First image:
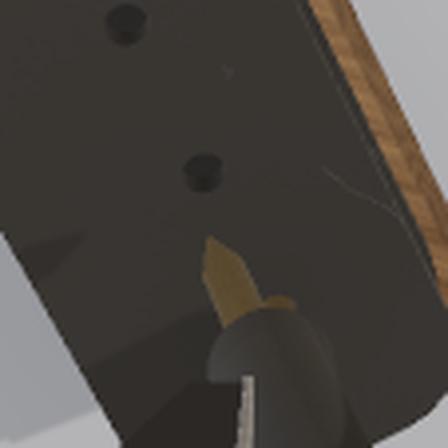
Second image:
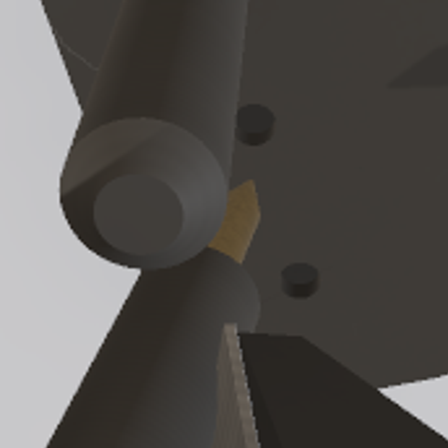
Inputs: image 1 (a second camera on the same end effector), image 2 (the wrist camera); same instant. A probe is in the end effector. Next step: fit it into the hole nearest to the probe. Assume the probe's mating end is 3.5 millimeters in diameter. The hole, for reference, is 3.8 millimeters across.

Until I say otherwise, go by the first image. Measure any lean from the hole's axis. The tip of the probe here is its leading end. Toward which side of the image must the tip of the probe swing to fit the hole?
Right

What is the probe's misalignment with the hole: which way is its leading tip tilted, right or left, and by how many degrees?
Left, 9 degrees

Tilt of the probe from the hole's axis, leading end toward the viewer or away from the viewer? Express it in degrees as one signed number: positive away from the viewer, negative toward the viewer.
0
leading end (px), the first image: (209, 239)
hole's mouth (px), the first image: (203, 173)
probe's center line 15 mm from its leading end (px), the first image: (253, 338)
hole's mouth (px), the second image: (253, 125)
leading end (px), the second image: (250, 182)
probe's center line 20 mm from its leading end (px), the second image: (190, 316)
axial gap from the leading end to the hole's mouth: 11.0 mm
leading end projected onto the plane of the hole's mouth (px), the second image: (254, 125)
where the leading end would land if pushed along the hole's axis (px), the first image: (202, 173)

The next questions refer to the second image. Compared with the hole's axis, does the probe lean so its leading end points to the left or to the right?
right

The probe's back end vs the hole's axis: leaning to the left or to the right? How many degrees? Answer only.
9 degrees left
